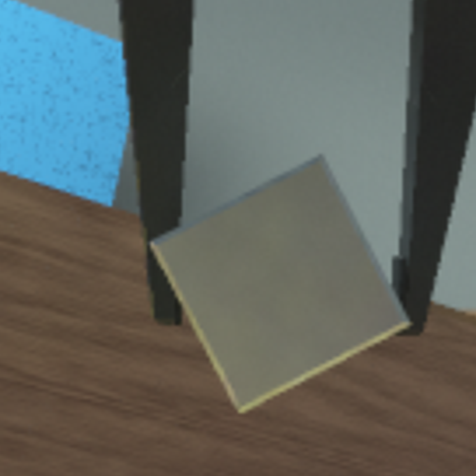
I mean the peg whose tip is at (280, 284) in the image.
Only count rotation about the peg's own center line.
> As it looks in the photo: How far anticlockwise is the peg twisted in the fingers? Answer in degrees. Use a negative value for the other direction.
31

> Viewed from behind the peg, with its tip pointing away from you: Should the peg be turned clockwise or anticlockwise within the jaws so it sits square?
anticlockwise

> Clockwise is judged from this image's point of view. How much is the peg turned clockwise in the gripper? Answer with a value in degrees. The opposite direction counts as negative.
-31

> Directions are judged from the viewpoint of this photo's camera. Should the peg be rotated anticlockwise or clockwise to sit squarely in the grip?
clockwise
